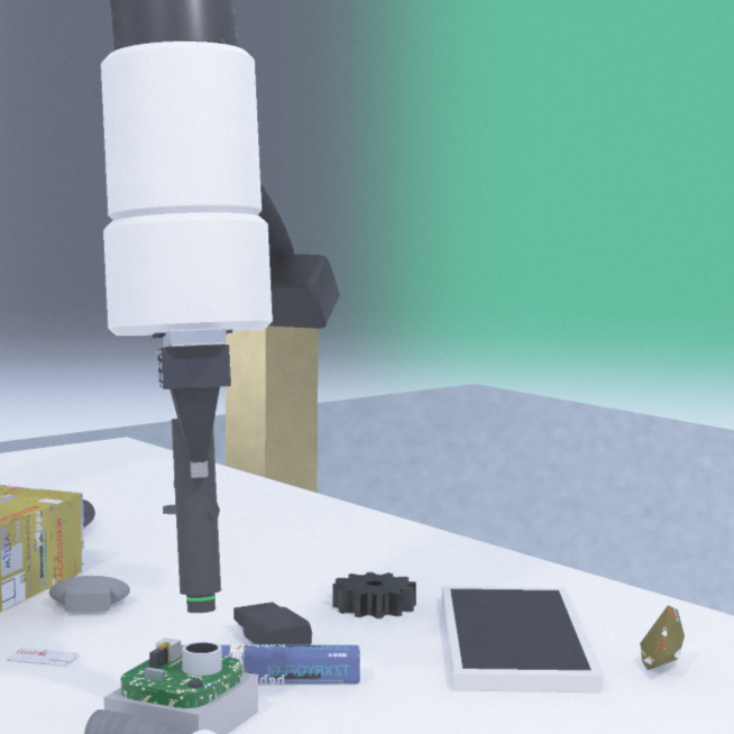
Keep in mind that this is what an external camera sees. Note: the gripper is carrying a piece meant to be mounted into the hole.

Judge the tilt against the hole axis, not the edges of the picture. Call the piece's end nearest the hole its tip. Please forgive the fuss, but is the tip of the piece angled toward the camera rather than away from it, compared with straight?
Yes
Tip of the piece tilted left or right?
Right
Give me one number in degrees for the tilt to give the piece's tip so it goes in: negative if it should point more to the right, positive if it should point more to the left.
+2.5°
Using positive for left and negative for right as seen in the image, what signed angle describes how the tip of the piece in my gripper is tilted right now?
-2.5°
